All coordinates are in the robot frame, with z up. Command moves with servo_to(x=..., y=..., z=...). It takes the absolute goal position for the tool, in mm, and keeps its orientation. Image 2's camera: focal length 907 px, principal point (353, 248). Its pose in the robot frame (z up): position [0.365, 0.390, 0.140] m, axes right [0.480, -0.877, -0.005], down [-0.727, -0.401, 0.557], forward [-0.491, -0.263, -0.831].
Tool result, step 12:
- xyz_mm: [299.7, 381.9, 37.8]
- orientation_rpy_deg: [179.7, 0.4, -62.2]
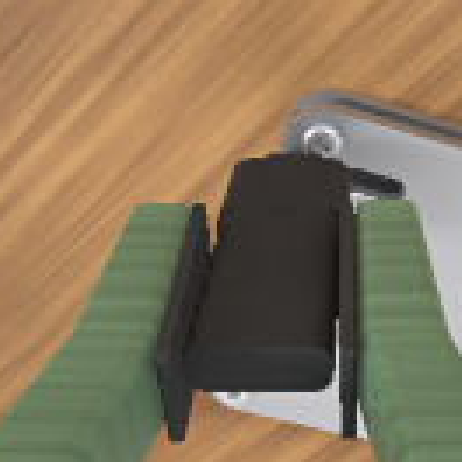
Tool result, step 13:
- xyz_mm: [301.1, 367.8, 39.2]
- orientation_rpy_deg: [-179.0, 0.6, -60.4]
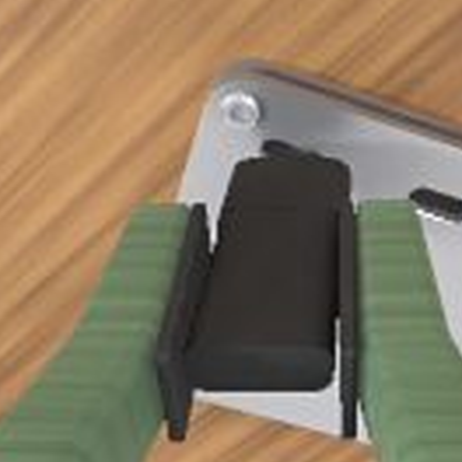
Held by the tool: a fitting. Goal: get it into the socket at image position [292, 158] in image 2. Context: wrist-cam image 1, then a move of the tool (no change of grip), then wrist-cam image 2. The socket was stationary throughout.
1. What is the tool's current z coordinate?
39.2
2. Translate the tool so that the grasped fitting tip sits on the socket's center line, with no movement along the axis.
servo_to(x=299.1, y=367.6, z=39.2)
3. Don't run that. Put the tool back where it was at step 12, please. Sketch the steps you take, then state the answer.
Now at [301.1, 367.8, 39.2]
Move by [-1.4, 14.1, -1.4]
x: 301.1 - 1.4 = 299.7
y: 367.8 + 14.1 = 381.9
z: 39.2 - 1.4 = 37.8
=> servo_to(x=299.7, y=381.9, z=37.8)
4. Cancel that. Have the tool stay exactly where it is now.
servo_to(x=301.1, y=367.8, z=39.2)
